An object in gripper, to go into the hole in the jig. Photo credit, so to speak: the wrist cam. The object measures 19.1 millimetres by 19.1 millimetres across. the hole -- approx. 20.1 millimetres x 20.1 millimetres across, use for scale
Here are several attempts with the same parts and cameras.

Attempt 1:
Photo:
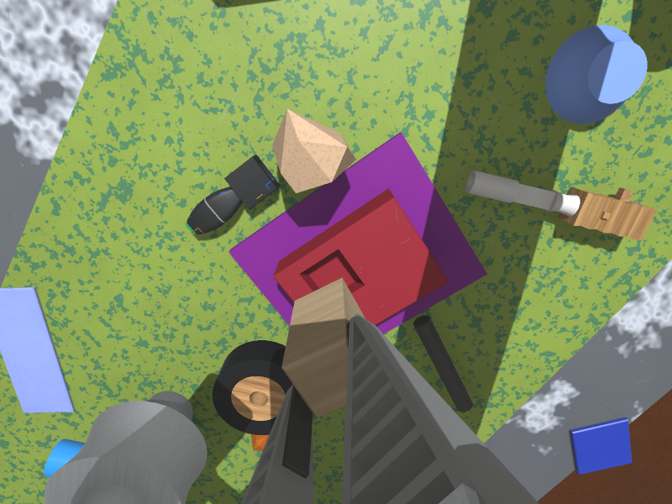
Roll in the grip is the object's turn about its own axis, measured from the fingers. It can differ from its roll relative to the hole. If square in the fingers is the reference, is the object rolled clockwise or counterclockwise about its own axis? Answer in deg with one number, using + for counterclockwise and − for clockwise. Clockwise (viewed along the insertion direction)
-24
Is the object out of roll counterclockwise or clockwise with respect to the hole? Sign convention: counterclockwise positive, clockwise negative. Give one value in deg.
-7
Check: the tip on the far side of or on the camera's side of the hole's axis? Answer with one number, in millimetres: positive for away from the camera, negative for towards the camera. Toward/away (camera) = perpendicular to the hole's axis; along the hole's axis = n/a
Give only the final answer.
-0.1
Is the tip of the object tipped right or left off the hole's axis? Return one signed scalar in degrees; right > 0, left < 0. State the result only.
-1
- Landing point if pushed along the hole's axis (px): (332, 279)
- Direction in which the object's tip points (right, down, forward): [-0.01, -0.33, 0.94]

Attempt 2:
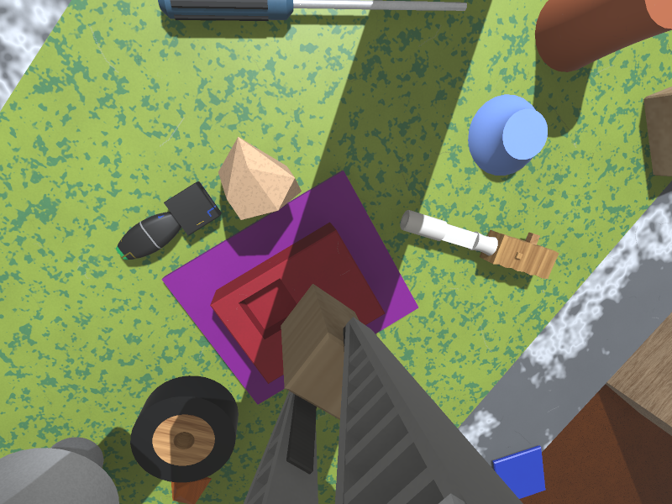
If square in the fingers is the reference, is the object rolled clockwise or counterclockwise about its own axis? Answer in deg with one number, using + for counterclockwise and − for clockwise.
0
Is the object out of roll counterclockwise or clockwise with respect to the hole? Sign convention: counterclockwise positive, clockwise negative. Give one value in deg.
23
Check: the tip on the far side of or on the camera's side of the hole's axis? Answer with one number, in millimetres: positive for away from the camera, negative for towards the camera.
-4.5
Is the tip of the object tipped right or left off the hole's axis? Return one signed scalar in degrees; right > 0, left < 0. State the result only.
0
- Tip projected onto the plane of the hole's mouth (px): (311, 293)
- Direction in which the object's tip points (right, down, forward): [-0.16, -0.24, 0.96]

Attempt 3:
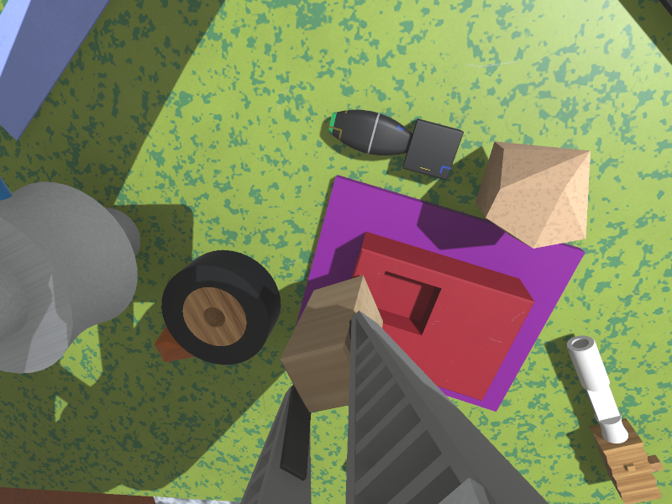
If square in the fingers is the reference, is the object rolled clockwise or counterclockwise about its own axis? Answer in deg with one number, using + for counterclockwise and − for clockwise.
-30
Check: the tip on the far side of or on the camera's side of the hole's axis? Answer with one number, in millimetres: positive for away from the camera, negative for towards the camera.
2.7
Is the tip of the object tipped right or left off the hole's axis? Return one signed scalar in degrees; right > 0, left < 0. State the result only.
1
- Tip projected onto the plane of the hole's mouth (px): (349, 303)
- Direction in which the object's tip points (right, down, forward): [0.18, -0.38, 0.91]

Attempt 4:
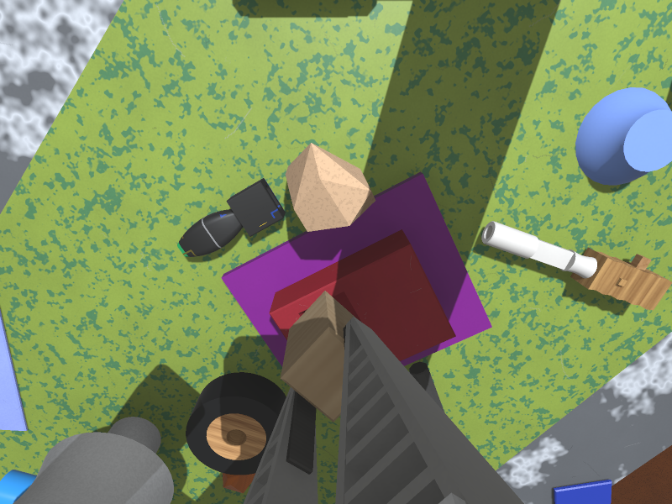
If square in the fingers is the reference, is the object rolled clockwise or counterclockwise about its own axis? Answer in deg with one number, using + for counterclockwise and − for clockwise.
-5
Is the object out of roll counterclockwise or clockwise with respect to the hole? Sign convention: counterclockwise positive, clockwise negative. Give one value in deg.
19
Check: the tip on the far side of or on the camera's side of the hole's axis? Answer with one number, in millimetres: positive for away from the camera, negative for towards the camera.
-4.5
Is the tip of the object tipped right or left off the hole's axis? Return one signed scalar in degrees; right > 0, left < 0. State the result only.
-2
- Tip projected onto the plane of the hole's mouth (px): (326, 312)
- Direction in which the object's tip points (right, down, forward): [-0.05, -0.14, 0.99]

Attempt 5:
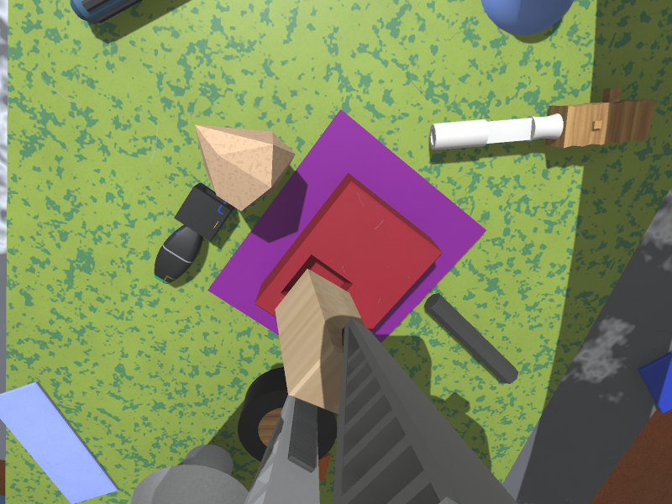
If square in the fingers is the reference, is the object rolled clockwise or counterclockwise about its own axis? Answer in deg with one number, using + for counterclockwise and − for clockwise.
0
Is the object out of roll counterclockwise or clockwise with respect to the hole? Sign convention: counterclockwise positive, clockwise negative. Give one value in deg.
0
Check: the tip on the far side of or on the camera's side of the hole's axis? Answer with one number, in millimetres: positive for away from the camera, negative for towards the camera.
-1.3
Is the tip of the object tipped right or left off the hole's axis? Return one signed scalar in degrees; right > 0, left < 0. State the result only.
-12
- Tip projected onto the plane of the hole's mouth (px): (313, 285)
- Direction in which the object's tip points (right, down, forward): [-0.22, -0.45, 0.87]

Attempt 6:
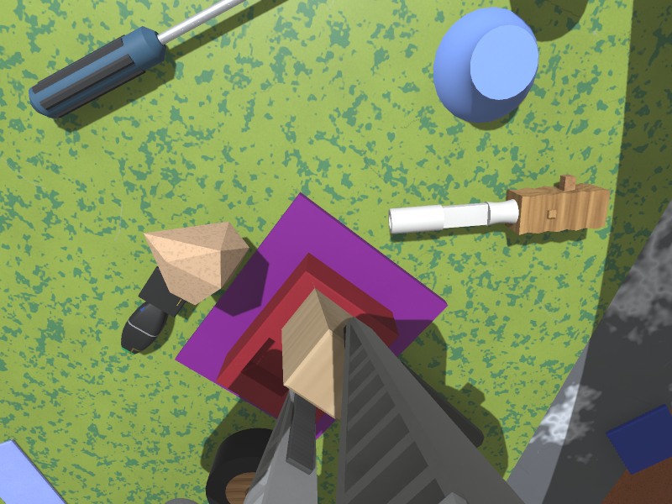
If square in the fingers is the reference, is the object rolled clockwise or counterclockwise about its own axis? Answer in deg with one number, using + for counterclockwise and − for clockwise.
-2
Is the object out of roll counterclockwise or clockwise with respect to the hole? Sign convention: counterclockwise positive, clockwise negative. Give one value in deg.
-2
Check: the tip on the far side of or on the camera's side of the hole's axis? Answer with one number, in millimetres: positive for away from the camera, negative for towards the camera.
-25.0
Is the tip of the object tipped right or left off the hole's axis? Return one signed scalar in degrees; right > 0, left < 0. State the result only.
-6
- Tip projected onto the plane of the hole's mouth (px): (318, 317)
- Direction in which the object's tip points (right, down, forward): [-0.15, -0.18, 0.97]

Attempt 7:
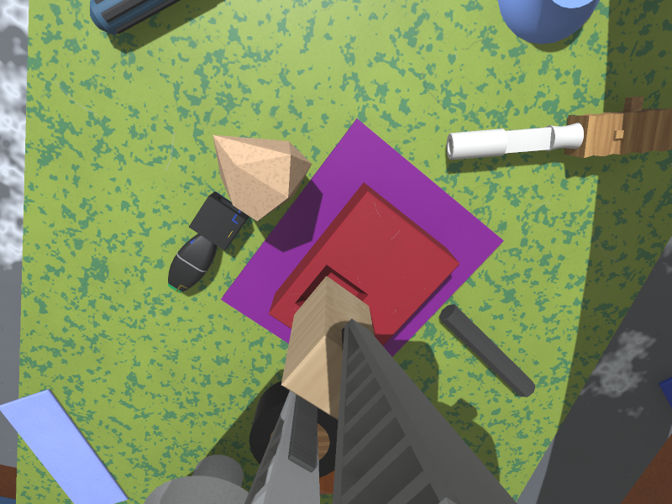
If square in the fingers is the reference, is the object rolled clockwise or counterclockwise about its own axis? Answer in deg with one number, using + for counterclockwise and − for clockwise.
0
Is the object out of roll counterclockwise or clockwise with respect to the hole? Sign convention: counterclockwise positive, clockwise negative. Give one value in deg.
0
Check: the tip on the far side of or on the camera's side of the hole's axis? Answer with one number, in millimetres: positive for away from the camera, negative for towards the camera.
0.0
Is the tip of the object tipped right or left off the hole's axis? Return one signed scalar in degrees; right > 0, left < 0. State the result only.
0
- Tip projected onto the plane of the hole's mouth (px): (331, 298)
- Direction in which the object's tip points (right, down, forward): [-0.01, -0.33, 0.94]

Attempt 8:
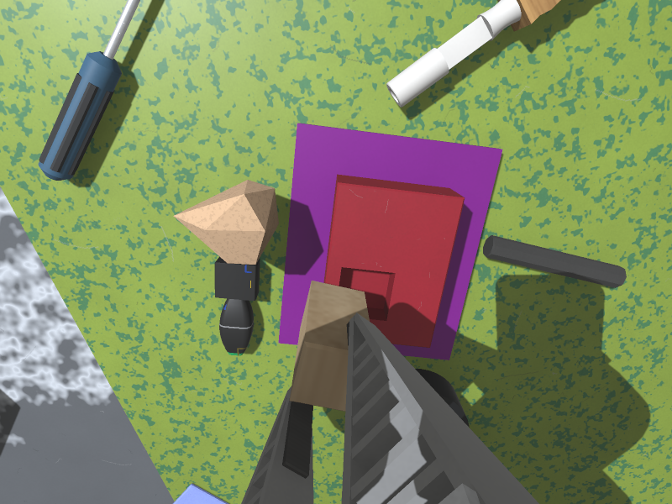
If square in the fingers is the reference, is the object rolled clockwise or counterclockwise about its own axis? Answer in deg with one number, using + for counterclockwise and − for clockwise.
24
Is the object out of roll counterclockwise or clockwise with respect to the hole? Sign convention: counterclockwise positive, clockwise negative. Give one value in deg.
-7
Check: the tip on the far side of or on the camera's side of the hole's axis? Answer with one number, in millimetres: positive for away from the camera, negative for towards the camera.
1.3
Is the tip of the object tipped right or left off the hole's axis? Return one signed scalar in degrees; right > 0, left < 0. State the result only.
0
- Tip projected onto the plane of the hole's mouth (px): (331, 300)
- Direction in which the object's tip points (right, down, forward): [-0.01, -0.33, 0.94]
